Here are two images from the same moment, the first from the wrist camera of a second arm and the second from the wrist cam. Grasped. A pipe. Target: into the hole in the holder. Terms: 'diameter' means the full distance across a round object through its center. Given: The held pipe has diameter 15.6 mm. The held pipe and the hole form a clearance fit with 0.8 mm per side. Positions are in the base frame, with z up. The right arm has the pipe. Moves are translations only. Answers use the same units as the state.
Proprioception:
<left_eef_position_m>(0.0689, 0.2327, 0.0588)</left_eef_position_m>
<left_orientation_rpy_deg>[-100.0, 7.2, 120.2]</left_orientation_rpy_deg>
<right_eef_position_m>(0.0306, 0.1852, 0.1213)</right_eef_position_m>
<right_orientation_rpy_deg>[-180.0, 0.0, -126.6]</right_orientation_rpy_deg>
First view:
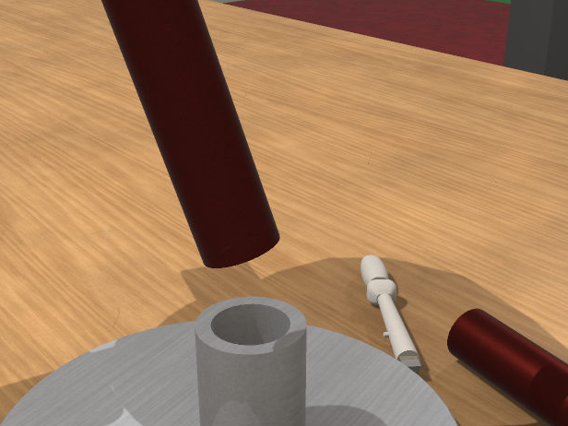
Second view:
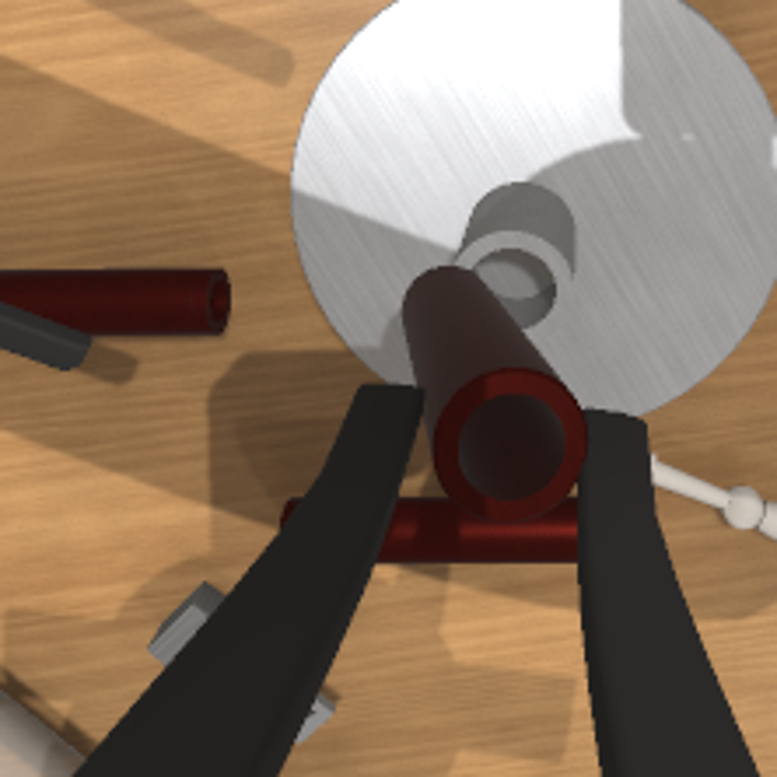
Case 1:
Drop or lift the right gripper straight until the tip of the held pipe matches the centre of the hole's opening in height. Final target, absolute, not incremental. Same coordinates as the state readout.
(0.0306, 0.1852, 0.0982)
